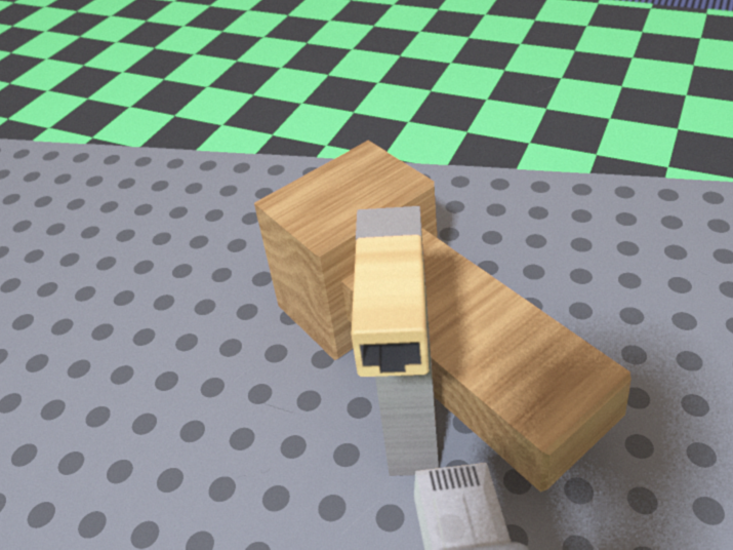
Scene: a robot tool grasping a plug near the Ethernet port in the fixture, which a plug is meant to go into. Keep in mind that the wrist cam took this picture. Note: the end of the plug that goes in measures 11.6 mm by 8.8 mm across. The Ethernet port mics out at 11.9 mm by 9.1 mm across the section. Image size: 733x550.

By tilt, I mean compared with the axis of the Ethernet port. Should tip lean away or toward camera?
toward
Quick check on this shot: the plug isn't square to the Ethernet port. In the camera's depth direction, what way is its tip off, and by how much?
Away from the camera, 3°
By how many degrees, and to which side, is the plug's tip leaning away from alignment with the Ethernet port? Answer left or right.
9 degrees, left
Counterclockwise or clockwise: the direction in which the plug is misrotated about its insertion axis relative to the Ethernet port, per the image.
clockwise
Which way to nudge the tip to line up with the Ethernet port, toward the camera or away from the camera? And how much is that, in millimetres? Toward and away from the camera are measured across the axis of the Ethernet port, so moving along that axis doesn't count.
away, 5 mm
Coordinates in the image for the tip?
(449, 478)
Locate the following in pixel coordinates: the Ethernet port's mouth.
(390, 354)
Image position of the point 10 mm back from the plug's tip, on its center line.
(464, 537)
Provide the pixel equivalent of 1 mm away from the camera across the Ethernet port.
3.3
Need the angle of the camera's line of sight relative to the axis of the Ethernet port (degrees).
51 degrees
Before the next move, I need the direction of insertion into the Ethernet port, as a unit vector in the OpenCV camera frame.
[0.03, -0.59, 0.81]
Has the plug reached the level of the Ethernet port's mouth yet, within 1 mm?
no
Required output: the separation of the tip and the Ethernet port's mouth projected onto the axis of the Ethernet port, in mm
29 mm
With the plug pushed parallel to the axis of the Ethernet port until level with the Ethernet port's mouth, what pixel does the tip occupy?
(440, 337)
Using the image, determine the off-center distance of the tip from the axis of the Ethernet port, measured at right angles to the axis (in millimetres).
11 mm
